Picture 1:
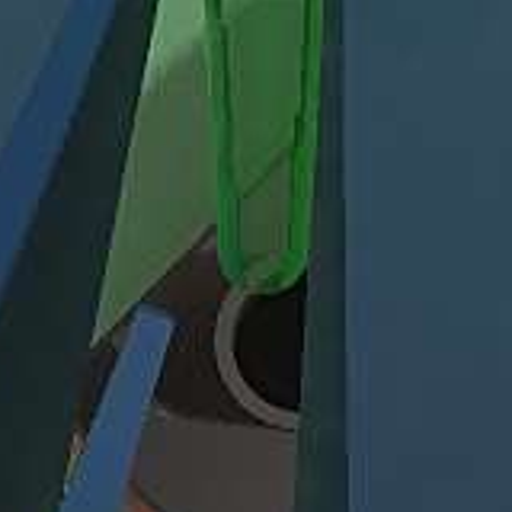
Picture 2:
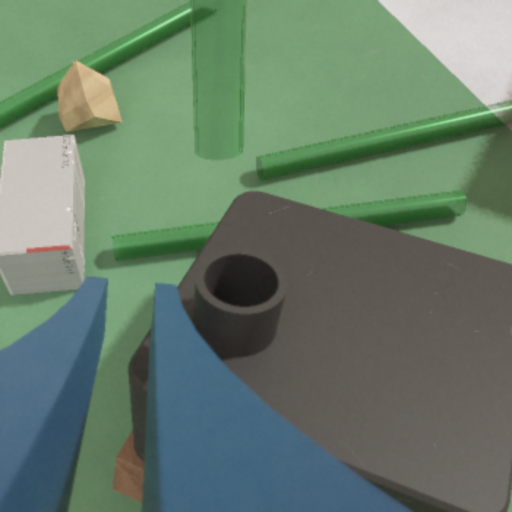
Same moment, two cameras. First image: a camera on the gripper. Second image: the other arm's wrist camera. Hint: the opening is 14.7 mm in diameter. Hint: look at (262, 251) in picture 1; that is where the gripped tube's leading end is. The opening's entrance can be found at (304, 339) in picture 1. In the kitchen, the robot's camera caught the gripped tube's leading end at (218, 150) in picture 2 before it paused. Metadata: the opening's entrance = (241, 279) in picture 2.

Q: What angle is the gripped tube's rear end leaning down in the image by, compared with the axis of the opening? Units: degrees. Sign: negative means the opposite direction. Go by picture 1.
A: -12.2
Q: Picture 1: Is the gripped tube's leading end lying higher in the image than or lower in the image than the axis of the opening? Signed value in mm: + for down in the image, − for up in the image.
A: -7
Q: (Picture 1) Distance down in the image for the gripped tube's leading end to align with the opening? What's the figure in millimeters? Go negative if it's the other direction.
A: 7
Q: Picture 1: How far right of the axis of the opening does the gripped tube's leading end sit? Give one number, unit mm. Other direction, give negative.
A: -4
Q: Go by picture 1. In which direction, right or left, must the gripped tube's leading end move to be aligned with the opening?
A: Right
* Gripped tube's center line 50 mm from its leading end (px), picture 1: (264, 31)
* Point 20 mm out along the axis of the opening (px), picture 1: (309, 328)
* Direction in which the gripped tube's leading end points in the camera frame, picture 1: [-0.07, 0.41, 0.91]
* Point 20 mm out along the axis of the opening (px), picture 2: (254, 194)
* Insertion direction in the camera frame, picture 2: [-0.02, 0.60, 0.80]
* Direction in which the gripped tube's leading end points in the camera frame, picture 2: [0.06, 0.74, 0.67]
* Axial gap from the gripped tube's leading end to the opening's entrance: 25 mm
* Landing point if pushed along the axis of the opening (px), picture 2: (208, 262)
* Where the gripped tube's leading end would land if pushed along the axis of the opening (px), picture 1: (261, 274)
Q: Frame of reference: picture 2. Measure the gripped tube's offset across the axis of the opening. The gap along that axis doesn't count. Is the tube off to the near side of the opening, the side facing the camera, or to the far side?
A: far
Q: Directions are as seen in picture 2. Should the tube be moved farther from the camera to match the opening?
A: No
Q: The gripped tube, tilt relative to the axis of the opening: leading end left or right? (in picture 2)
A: Right
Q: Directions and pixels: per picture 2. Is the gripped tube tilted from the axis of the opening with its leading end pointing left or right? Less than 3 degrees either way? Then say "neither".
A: Right
